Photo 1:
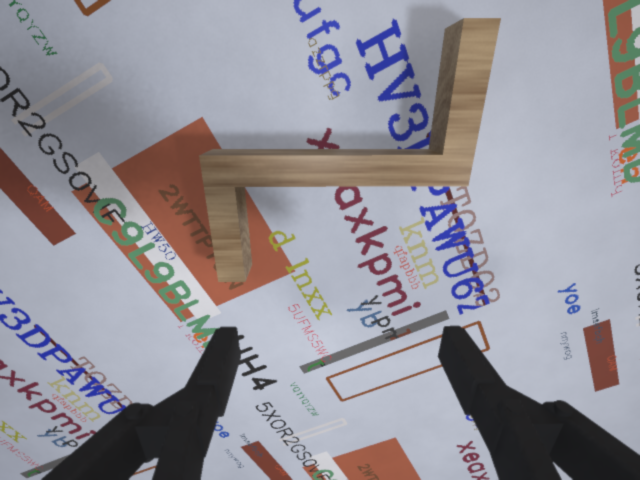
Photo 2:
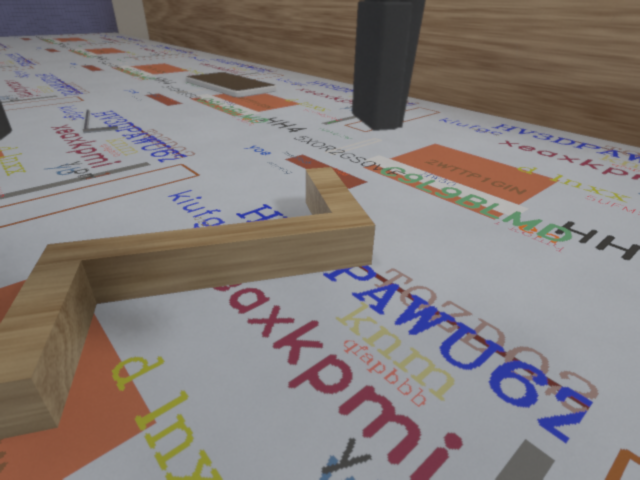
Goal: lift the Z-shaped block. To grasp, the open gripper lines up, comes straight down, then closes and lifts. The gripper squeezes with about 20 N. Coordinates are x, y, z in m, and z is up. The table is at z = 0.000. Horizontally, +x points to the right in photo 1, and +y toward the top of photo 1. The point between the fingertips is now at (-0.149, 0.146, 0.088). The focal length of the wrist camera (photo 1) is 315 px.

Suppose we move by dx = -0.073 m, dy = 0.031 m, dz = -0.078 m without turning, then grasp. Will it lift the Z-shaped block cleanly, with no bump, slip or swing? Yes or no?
Yes

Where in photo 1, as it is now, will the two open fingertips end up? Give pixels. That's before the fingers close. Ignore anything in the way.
(143, 214) and (284, 214)

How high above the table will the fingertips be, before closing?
0.010 m
